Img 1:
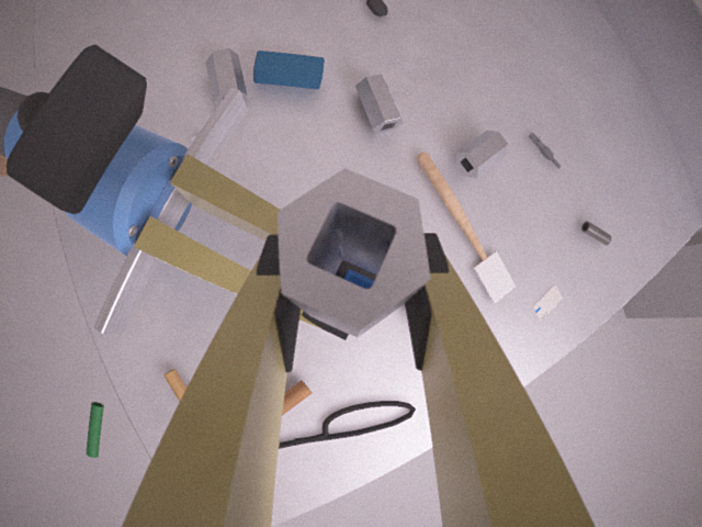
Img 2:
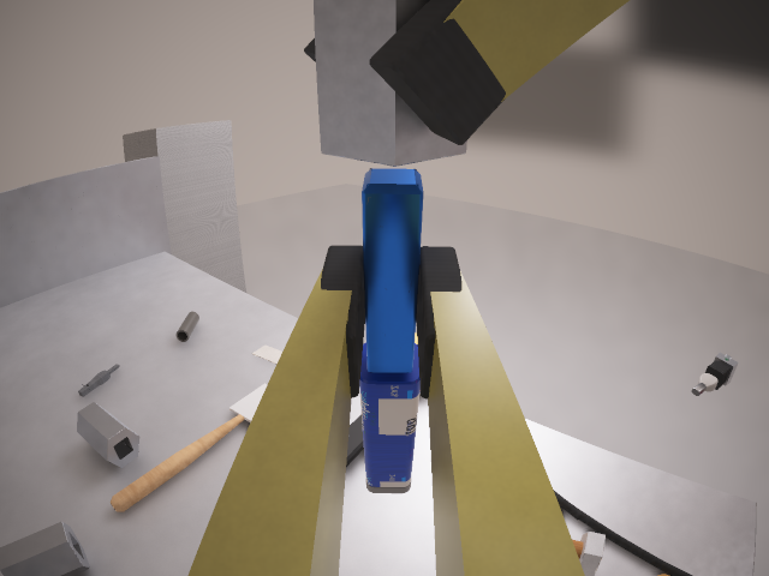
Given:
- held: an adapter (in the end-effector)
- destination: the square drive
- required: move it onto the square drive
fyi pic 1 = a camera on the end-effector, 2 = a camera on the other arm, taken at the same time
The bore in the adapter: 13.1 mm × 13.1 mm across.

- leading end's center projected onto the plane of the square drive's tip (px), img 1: [352, 290]
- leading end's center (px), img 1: [352, 286]
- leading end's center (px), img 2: [393, 141]
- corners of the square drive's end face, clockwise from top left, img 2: [369, 167], [416, 168], [418, 185], [366, 184]
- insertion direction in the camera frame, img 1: [-0.03, 0.20, 0.98]
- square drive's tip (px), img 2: [392, 175]
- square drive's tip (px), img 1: [358, 293]

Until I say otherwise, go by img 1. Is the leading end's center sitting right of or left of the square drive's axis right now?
left

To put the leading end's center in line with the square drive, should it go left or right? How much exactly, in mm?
1.9 mm right
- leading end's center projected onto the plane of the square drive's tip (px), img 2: [392, 179]

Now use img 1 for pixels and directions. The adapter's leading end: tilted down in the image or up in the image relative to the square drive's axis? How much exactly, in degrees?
0.9° down

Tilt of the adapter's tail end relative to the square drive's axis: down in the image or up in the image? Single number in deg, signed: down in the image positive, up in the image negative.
-0.9
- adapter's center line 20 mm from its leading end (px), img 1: [352, 274]
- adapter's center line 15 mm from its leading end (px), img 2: [393, 68]
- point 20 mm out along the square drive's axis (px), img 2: [394, 84]
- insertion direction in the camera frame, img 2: [-0.01, 0.81, 0.59]

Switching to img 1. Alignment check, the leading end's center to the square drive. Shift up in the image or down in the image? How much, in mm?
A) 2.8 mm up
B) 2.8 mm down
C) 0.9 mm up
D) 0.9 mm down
D

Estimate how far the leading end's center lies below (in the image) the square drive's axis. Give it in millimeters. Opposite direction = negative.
-0.9
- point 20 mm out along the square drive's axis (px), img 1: [359, 284]
